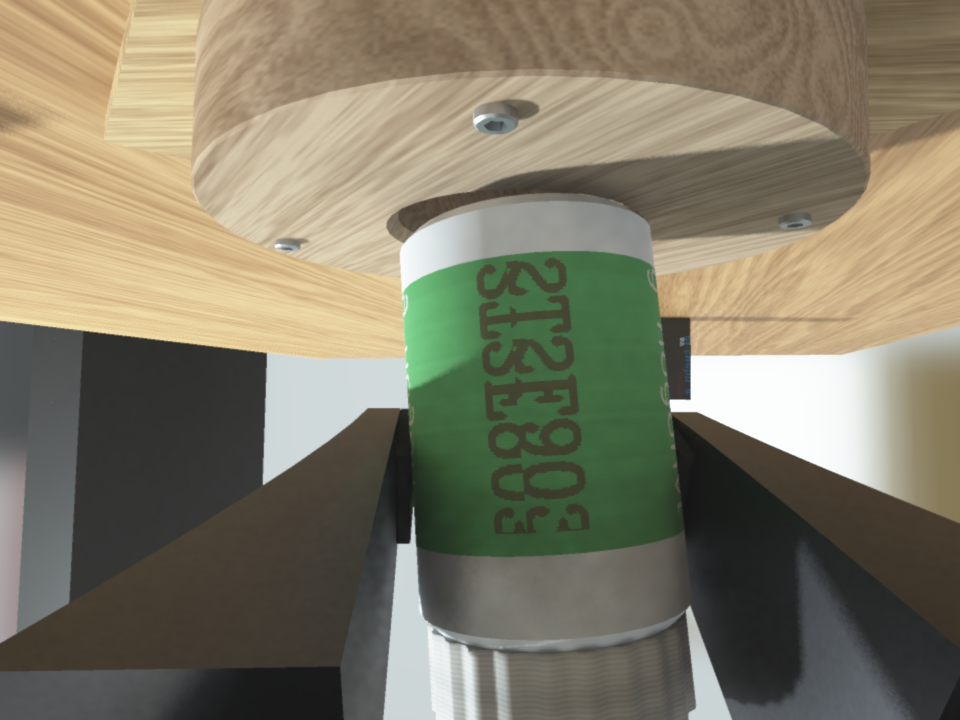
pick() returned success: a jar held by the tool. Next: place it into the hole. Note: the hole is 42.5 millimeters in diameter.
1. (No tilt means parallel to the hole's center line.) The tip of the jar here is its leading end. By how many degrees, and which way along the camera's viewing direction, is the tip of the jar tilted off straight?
4° away from the camera
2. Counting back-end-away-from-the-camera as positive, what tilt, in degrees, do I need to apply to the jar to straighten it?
4 degrees
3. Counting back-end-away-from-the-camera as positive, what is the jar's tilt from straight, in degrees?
-4 degrees
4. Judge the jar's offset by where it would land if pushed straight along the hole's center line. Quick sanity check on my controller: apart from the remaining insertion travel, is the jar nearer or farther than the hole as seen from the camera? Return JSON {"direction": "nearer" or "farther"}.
{"direction": "nearer"}
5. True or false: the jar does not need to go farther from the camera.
False
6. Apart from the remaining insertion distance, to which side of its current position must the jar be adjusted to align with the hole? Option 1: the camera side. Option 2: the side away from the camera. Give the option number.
2
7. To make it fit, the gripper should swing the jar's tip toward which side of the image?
Right
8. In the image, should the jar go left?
Yes
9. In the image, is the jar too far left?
No
